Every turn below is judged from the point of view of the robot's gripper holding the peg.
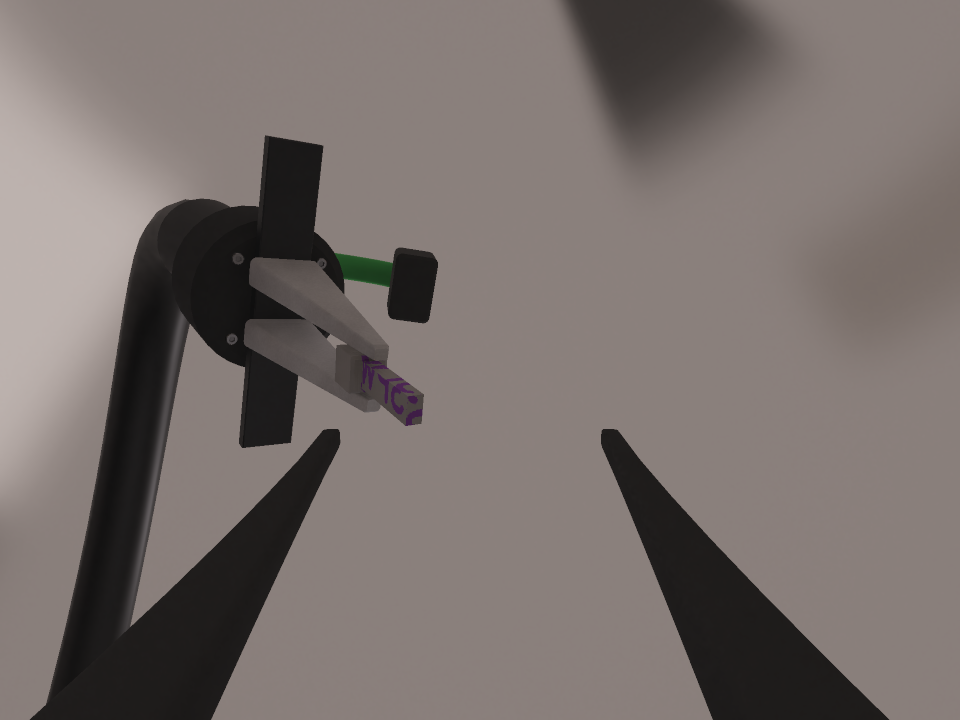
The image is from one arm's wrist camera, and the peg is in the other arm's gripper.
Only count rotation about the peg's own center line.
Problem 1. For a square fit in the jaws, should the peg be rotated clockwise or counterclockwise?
counterclockwise
